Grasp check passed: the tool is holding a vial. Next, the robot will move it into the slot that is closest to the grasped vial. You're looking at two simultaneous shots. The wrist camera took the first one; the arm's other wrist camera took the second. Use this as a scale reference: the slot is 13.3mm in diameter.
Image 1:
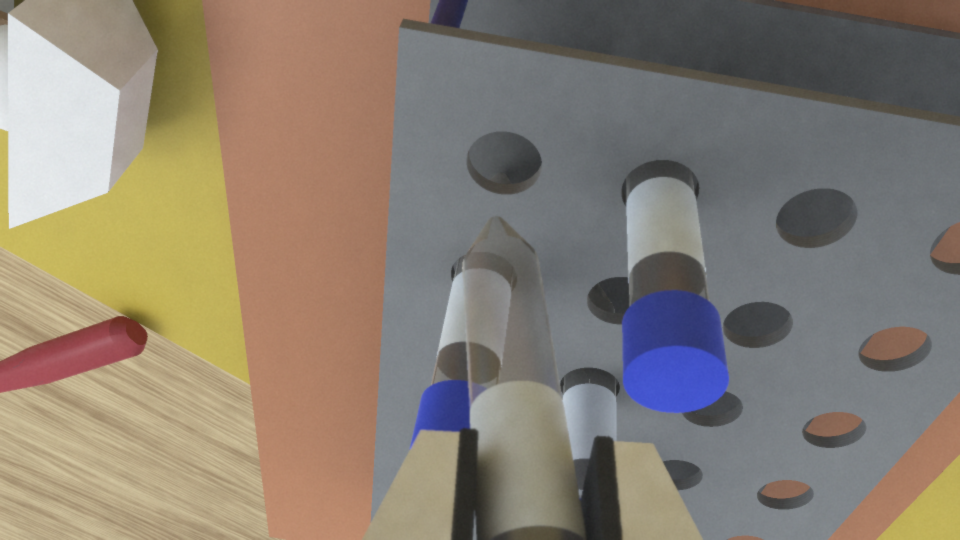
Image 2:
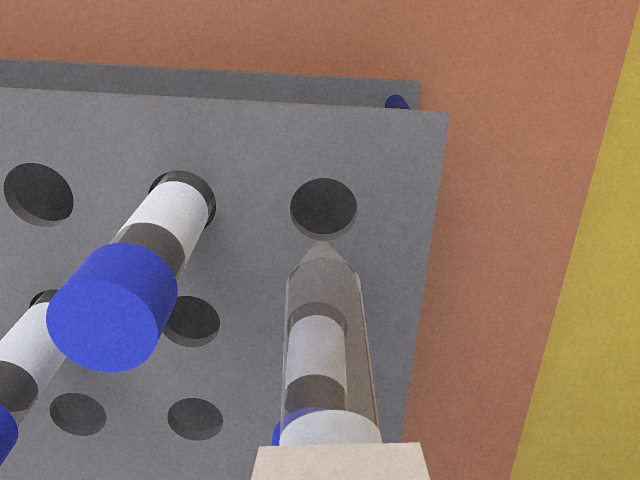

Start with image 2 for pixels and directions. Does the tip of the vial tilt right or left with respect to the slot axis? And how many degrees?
2° left
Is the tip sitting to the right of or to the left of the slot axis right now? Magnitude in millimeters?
0 mm
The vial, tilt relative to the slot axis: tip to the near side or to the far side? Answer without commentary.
near side
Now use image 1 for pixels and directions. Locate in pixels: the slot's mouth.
(504, 164)
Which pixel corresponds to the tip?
(495, 223)
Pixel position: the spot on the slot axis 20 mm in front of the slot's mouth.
(491, 237)
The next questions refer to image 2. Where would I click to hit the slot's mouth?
(323, 210)
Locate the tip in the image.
(321, 247)
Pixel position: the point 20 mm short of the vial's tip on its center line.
(325, 331)
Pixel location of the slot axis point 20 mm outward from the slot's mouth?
(323, 256)
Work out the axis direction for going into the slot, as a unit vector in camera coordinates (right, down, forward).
[0.00, -0.43, 0.90]
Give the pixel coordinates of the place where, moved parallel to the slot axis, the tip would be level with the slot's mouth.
(322, 211)
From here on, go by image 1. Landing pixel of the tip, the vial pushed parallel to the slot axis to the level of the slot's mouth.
(505, 165)
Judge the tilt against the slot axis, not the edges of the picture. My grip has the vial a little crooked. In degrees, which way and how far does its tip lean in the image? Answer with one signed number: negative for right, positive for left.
10°
